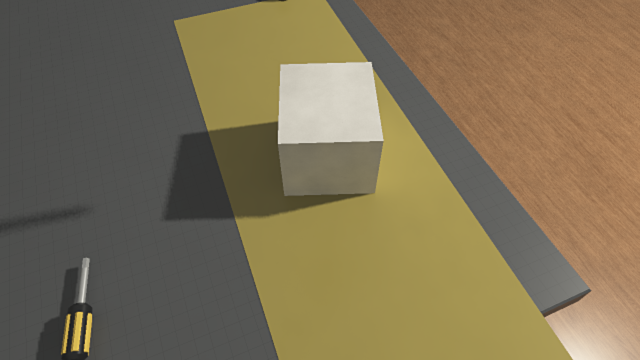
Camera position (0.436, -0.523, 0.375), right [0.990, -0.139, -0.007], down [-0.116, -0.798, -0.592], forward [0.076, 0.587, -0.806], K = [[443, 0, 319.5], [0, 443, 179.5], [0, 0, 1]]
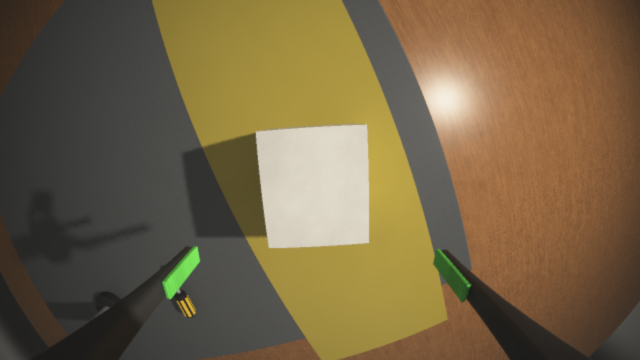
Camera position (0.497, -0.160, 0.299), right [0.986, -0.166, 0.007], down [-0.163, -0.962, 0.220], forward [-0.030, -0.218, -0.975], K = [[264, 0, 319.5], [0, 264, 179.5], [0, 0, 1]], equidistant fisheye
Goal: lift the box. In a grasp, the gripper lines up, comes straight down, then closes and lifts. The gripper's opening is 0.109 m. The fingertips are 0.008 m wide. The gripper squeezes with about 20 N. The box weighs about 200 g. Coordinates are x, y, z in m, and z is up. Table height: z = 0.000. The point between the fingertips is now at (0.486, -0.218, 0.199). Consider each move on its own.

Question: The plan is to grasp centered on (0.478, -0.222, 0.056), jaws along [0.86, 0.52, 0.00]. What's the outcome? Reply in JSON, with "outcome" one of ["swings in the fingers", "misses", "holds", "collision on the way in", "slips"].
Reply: {"outcome": "collision on the way in"}

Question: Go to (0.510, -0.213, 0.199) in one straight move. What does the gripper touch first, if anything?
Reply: Nothing

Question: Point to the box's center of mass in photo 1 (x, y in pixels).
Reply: (327, 129)
